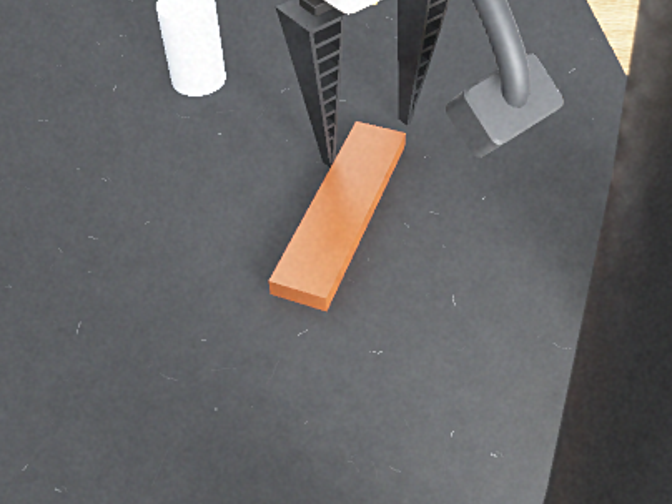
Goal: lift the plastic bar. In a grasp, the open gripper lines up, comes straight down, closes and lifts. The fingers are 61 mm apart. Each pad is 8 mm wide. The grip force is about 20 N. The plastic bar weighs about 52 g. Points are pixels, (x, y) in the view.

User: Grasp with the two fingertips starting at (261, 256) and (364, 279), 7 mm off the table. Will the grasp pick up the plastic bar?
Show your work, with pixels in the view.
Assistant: Way in: clear.
The fingers overlap it by 5 mm from their tips.
Width at the pads: 34 mm
Once gripped, the pads press on it head-on.
Weight: about 52 g
Center of mass: (342, 207), 50 mm horizontally from the middle of where it's gripped
The pads can hold that.
Answer: Yes.
